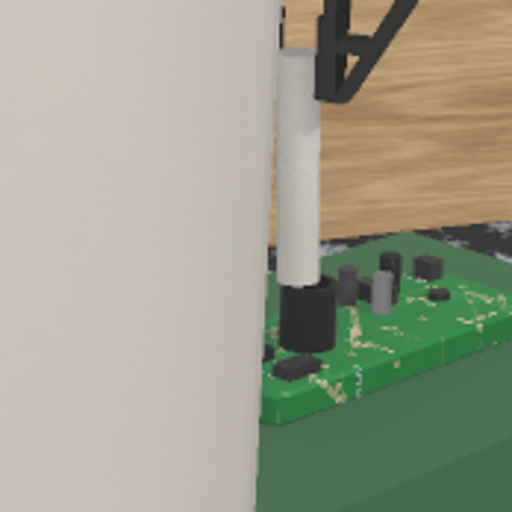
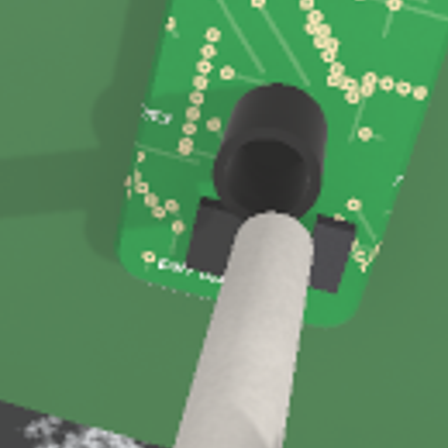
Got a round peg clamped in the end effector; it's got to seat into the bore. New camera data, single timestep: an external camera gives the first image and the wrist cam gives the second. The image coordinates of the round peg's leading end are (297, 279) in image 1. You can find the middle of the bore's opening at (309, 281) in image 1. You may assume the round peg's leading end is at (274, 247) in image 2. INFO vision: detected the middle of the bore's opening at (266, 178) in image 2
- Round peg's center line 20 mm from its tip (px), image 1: (298, 182)
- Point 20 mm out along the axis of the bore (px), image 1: (313, 186)
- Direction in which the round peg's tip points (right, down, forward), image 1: [-0.02, 0.95, 0.30]
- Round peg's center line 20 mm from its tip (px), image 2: (248, 359)
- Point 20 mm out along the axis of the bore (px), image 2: (245, 275)
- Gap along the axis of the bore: 2.7 mm
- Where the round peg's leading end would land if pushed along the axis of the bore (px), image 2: (276, 235)
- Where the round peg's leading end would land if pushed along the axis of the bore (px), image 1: (297, 292)
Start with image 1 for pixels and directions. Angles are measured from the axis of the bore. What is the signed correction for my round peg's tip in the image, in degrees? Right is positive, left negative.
-2°
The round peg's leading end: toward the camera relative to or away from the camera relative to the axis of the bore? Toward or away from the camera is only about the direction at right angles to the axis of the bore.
Toward
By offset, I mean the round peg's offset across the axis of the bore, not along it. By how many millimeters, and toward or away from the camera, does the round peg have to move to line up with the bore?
6.5 mm away from the camera.
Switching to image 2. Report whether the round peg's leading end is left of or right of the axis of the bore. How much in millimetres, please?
2.2 mm right
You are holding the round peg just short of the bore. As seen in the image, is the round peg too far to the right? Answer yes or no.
Yes
